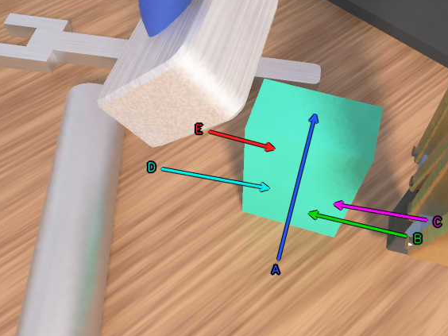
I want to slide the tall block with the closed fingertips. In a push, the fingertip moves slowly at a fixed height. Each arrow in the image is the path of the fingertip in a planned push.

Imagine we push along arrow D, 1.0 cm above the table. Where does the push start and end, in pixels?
From (162, 168) to (267, 188)

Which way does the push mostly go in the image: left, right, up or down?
right

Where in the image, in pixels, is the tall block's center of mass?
(302, 166)

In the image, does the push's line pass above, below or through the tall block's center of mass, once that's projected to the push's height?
Through it

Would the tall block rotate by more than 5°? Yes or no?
No
